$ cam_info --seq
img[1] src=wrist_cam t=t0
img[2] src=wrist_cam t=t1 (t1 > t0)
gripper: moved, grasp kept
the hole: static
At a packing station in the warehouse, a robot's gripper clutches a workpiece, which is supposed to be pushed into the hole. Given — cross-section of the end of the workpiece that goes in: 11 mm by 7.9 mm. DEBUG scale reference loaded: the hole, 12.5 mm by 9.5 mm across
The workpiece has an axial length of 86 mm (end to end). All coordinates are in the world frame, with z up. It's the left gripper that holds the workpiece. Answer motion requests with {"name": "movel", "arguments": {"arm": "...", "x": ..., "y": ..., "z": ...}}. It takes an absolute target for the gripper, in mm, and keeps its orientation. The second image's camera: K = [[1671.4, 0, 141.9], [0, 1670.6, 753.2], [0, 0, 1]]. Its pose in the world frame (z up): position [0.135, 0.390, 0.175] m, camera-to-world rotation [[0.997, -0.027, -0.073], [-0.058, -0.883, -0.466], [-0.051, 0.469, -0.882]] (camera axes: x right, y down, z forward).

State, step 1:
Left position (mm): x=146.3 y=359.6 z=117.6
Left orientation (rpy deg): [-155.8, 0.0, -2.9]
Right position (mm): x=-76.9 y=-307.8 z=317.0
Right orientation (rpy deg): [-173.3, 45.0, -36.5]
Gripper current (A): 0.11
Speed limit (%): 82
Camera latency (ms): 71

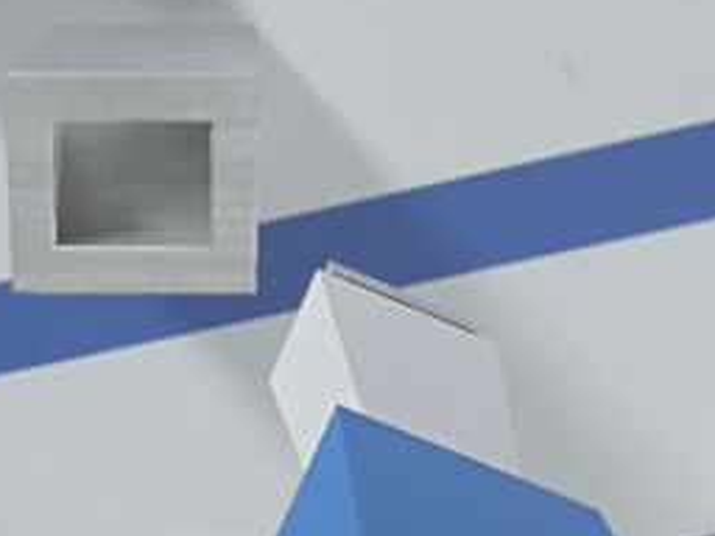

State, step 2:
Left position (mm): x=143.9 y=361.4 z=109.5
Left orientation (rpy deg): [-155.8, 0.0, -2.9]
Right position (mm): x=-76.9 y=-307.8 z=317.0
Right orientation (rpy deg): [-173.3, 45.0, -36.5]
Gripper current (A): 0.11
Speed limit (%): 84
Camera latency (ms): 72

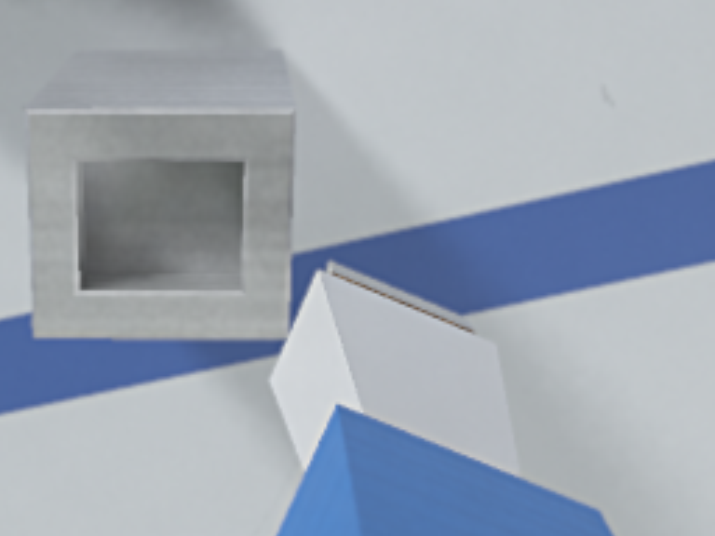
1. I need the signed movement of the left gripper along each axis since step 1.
x=-2.4 y=1.8 z=-8.1

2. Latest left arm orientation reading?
[-155.8, 0.0, -2.9]

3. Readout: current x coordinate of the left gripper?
143.9
